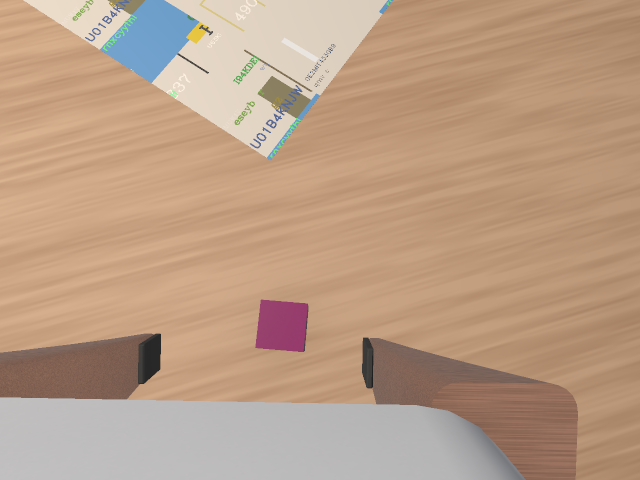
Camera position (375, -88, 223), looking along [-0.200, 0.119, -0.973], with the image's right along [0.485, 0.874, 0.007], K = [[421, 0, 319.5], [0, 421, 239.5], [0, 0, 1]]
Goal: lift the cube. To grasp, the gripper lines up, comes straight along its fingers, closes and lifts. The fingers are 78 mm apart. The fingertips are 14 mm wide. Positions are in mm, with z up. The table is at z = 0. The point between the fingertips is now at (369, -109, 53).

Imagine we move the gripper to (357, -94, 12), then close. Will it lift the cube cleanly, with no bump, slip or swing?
Yes

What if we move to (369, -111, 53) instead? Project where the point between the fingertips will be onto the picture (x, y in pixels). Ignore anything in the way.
(256, 356)

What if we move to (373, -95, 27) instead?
(301, 344)

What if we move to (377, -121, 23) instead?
(253, 380)
